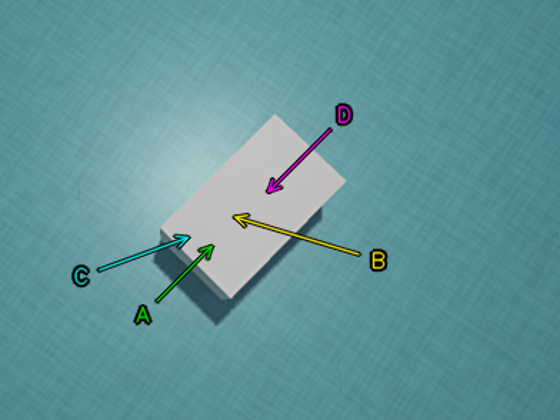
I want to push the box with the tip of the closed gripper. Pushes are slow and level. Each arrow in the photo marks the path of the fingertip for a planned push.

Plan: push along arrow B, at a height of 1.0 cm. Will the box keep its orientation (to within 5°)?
Yes
